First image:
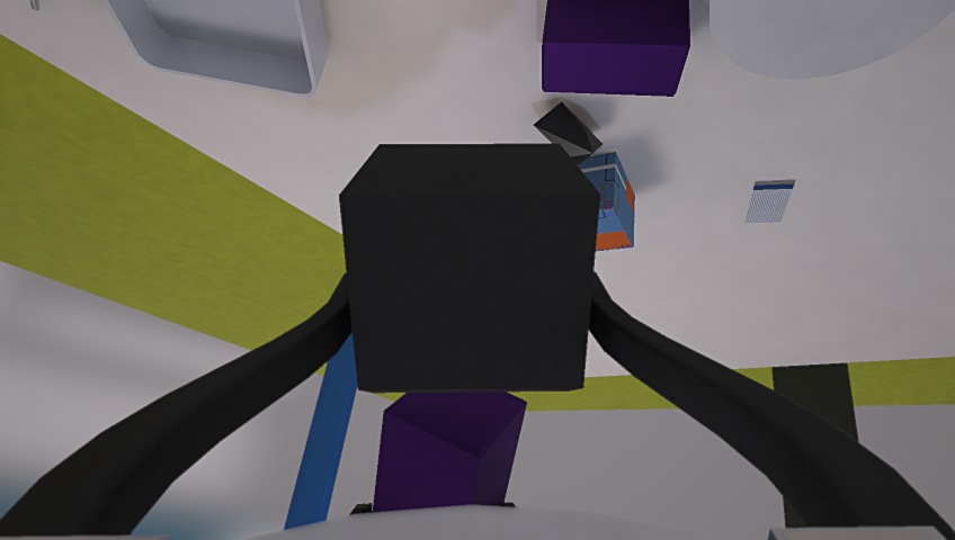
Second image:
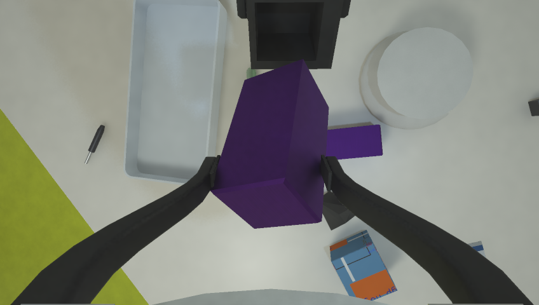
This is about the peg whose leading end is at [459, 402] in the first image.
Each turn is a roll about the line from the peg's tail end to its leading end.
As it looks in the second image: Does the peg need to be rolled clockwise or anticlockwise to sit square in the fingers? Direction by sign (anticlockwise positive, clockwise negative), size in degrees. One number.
-29

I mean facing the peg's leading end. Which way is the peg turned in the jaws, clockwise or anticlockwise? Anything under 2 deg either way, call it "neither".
clockwise

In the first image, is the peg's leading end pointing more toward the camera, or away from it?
toward

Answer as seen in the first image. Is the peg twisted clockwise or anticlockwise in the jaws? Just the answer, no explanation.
clockwise

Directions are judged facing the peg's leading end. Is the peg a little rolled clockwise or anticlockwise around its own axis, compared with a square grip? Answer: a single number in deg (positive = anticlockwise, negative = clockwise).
-29
